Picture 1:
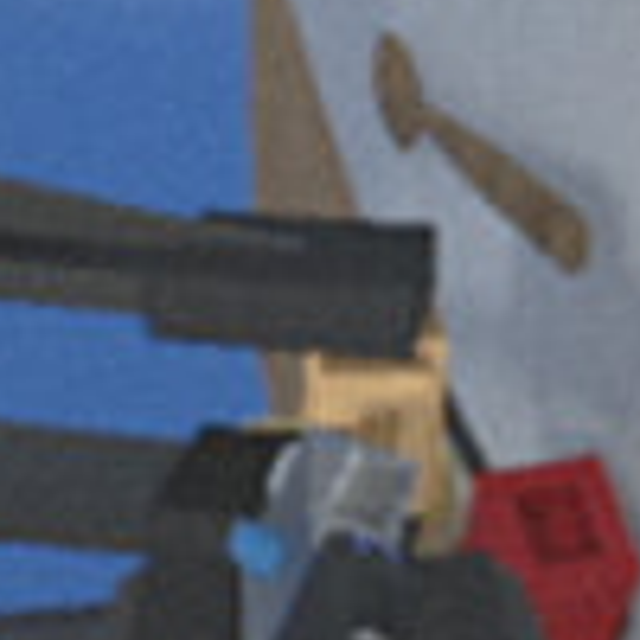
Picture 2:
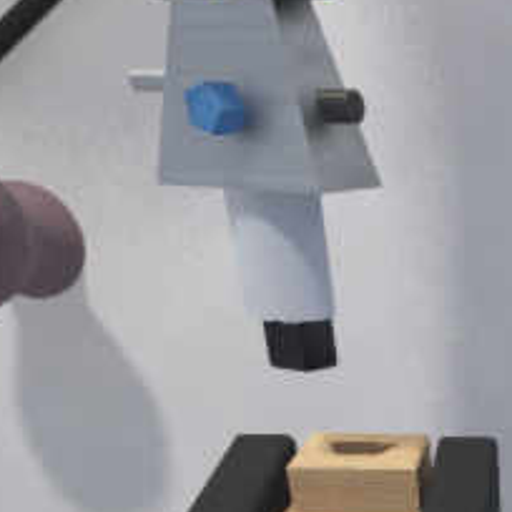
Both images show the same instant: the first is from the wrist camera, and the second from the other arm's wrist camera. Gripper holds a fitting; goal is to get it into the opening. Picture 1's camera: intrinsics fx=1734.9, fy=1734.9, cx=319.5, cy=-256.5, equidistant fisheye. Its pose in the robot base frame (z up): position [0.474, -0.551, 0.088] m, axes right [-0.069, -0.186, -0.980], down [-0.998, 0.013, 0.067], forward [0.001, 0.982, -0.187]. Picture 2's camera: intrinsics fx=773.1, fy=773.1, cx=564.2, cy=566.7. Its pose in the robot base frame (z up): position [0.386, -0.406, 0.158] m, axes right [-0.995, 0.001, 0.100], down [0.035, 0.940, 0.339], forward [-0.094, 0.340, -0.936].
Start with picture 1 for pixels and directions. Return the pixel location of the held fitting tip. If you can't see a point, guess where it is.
(316, 456)
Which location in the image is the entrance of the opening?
(376, 447)
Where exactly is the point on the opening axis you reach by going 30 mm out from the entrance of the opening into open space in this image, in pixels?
(388, 579)
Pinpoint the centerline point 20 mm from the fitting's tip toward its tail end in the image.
(317, 547)
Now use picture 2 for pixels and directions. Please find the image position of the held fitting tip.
(299, 365)
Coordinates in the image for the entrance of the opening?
(361, 448)
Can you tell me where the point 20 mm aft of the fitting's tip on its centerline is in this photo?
(268, 171)
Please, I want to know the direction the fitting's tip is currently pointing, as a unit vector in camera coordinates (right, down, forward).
[-0.02, 0.86, 0.50]
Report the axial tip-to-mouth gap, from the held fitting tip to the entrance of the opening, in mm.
13
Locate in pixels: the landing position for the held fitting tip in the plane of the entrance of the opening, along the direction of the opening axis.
(314, 466)
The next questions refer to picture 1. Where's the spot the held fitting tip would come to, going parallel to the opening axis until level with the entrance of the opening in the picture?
(316, 408)
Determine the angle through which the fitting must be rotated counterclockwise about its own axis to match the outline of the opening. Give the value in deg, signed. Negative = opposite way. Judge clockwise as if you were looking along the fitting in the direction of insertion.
22
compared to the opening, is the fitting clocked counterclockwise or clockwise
clockwise
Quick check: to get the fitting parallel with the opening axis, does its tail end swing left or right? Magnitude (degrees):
0 degrees
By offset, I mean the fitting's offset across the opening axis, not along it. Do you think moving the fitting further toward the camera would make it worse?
Yes
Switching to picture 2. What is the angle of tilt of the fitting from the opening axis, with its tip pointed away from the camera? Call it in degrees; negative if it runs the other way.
0
